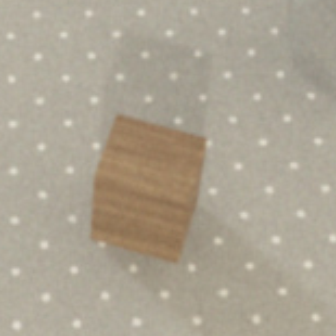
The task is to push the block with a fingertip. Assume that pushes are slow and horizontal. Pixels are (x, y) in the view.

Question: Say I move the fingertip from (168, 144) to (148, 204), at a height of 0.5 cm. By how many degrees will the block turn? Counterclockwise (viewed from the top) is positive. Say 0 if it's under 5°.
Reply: 0
